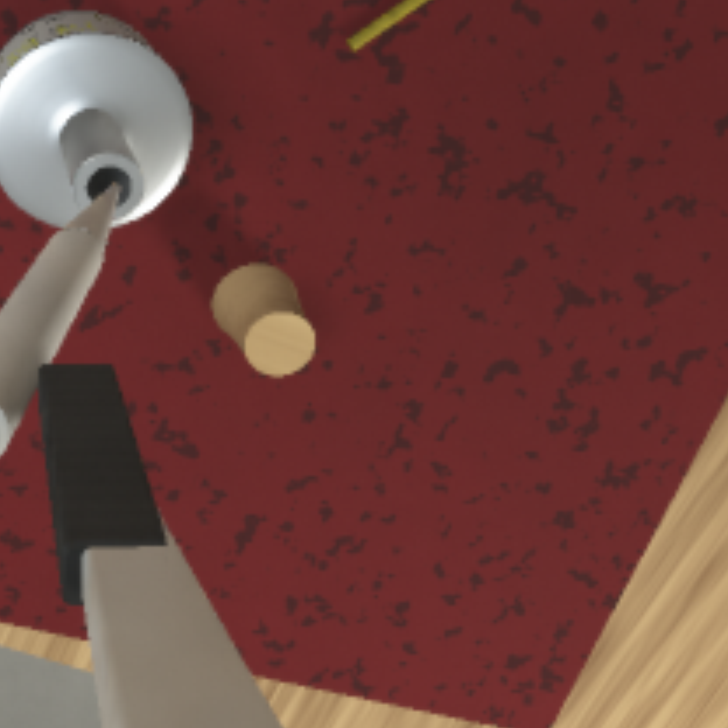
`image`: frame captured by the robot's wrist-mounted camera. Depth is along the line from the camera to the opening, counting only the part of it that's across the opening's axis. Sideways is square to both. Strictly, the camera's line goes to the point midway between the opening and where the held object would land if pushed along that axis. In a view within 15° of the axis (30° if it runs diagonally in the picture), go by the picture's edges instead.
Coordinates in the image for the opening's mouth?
(109, 187)
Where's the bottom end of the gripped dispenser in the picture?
(115, 187)
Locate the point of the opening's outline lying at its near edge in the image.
(101, 167)
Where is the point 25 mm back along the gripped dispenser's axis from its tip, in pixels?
(92, 226)
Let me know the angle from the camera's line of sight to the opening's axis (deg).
21°
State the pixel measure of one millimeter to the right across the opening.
4.3
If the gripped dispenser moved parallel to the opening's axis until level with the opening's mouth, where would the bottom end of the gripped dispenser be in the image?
(108, 170)
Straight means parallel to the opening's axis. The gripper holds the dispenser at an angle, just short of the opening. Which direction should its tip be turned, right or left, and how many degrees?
Left, 17 degrees
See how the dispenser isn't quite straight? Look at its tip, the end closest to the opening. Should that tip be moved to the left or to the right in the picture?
Left
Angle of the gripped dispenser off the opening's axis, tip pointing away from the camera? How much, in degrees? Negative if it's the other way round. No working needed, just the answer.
8
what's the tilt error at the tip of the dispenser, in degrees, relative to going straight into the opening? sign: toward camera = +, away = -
-8°
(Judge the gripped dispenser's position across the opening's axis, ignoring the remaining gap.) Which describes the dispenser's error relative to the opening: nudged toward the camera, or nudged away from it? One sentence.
It's nudged toward the camera.
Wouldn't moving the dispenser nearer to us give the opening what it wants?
No
